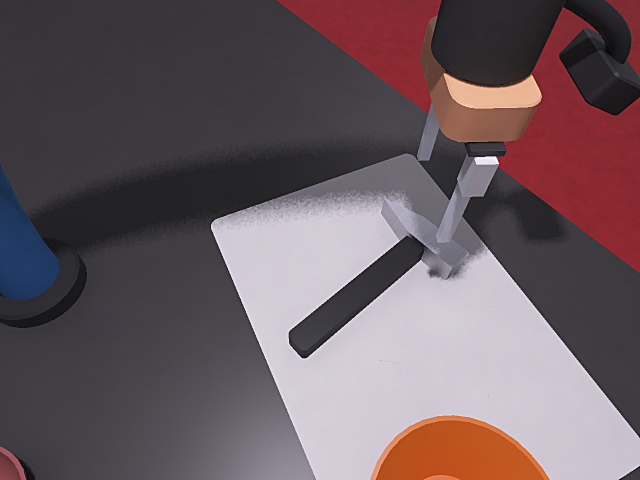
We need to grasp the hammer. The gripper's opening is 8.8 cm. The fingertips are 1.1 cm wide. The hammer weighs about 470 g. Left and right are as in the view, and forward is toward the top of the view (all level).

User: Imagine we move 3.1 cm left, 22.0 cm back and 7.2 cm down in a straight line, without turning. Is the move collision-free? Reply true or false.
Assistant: false
